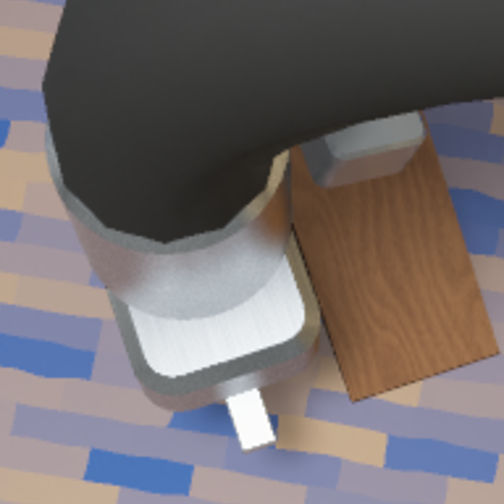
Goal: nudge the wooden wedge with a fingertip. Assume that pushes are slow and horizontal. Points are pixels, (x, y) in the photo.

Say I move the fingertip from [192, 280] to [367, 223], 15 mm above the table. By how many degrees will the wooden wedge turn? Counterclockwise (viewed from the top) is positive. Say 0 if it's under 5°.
0
